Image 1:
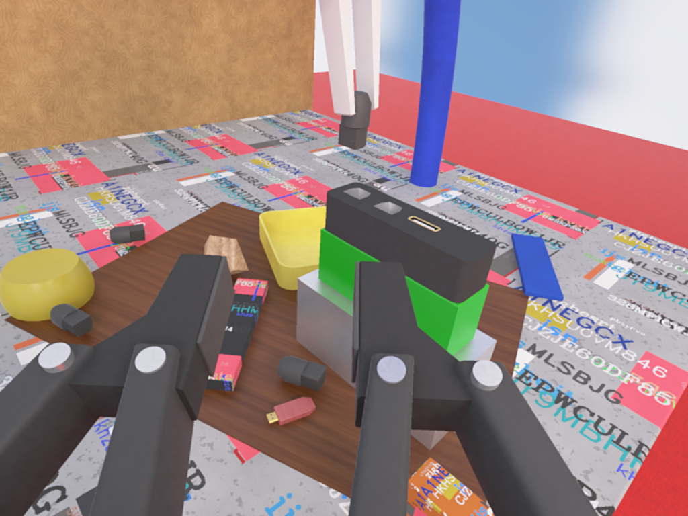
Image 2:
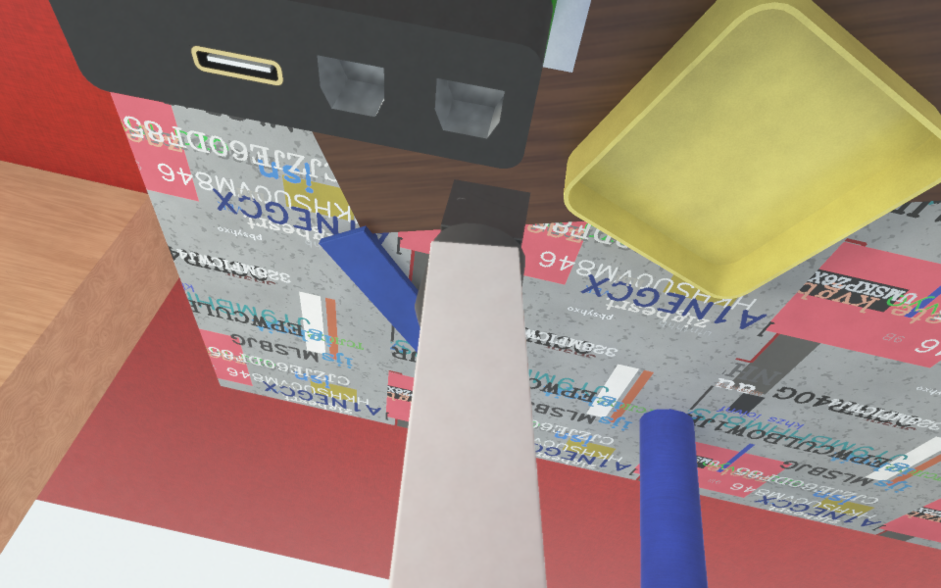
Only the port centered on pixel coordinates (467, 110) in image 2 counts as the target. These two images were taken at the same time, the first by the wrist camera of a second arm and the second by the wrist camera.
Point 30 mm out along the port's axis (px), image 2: [444, 185]

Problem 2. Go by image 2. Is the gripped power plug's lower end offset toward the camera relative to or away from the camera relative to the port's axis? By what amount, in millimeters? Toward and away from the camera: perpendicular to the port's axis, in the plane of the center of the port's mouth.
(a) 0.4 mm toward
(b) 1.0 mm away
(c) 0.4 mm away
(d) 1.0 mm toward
b

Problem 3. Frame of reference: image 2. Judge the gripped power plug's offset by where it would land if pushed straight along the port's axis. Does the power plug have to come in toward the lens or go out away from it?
in
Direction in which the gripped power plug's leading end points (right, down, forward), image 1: [-0.07, 0.85, 0.53]
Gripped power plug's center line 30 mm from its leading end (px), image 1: [356, 102]
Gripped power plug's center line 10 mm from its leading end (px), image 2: [482, 241]
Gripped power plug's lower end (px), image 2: [489, 209]
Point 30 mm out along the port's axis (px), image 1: [361, 154]
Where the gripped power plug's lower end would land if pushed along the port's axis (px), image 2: [508, 125]

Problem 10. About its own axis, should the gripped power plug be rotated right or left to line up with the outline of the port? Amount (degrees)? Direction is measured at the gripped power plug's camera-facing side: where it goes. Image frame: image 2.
Right, 2°

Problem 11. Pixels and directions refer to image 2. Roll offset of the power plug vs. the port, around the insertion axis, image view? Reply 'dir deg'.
ccw 2
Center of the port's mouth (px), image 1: [358, 193]
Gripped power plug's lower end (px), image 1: [353, 145]
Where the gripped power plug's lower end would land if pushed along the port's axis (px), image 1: [349, 187]
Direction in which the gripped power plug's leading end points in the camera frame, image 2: [0.17, -0.76, 0.63]

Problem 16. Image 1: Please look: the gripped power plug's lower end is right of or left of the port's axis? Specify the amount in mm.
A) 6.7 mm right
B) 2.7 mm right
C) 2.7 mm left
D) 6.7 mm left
D

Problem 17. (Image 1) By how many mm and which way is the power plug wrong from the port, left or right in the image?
6.7 mm left

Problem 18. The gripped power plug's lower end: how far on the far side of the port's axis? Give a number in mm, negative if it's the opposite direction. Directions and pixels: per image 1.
9.0
